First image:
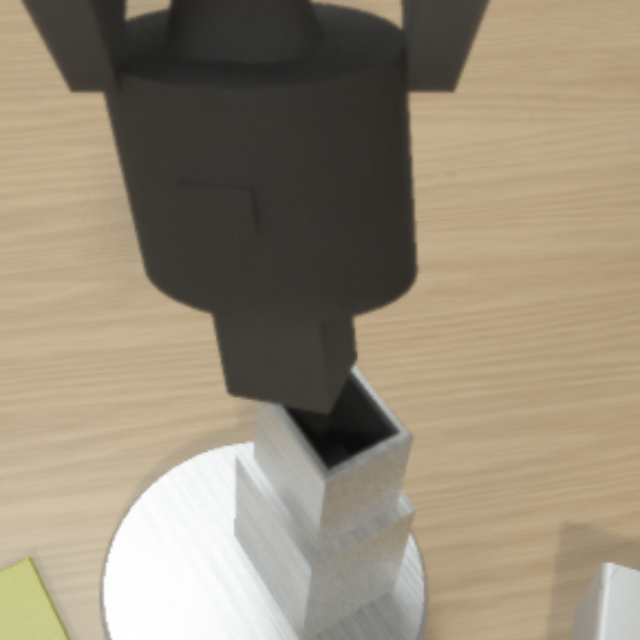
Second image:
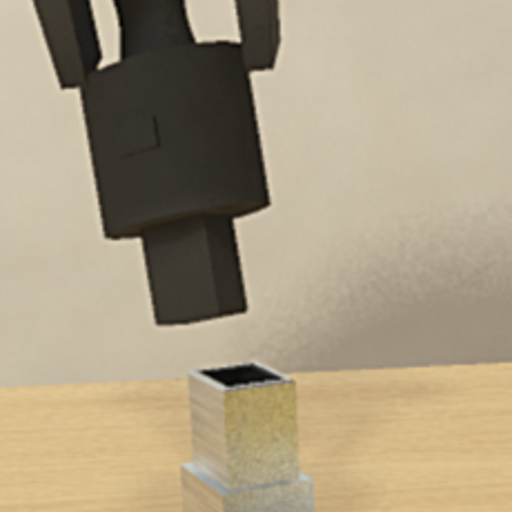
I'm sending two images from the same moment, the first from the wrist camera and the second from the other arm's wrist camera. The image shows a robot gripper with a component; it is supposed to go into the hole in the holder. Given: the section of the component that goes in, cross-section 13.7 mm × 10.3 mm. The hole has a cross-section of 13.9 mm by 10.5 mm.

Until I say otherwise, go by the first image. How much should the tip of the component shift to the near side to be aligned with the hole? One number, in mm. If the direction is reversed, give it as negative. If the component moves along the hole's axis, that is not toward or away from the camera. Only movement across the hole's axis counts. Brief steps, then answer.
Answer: The first image: bottom at (293, 379), hole at (333, 410)
The second image: bottom at (202, 319), hole at (240, 374)
Let g be the gap along the axis, d the offset away from the first image's camera, and s the offset to the right in the first image
s ≈ -5.7 mm
In the first image it looks 3.1 mm out along the axis: 0.57 g + 0.82 d + 0.03 s = 3.1
In the second image it looks 10.3 mm out along the axis: 0.97 g + 0.23 d - 0.06 s = 10.3
Solving: g = 11.2 mm, d = -3.8 mm
Final answer: -3.8

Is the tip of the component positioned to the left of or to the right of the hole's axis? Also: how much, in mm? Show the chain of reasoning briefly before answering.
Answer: Bottom at (293, 379), hole at (333, 410)
Gap along the axis ≈ 11.1 mm
Pushed straight in, it lands at (289, 428)
Its miss has a component of 42.0 px left
Scale that way ≈ 7.4 px/mm
Offset = 42.0 / 7.4 = 5.7 mm
Final answer: left, 5.7 mm

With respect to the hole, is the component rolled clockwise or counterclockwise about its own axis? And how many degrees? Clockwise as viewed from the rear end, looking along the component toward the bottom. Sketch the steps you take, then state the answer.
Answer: Across its bottom, its midline runs from (246, 371) to (342, 388)
Matched to the hole, that would run from (267, 354) to (321, 407)
So it's rolled about 37° counterclockwise
Final answer: counterclockwise, 37°

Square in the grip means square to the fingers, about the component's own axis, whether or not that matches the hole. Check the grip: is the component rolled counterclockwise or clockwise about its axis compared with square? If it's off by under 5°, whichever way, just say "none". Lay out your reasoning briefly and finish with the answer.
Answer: Across its bottom, its midline runs from (246, 371) to (342, 388)
Square in the fingers, that would run from (242, 383) to (345, 375)
So it's rolled about 21° clockwise
Final answer: clockwise

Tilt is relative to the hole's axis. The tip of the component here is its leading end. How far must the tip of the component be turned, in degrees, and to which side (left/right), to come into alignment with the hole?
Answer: 10 degrees, left

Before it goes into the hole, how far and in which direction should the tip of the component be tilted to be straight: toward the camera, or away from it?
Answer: 13° away from the camera

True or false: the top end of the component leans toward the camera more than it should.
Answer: False
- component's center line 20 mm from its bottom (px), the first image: (274, 247)
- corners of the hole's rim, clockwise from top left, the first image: (274, 389), (337, 359), (394, 431), (329, 465)
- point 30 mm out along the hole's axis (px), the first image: (353, 261)
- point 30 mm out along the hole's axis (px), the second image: (233, 210)
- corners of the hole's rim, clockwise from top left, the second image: (200, 371), (251, 364), (282, 378), (229, 386)
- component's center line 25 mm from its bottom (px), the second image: (179, 181)
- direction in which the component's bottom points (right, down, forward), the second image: [0.16, 0.98, 0.07]
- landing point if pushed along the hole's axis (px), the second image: (205, 379)

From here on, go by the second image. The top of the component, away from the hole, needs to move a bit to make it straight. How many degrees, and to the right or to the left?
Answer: 6° to the right
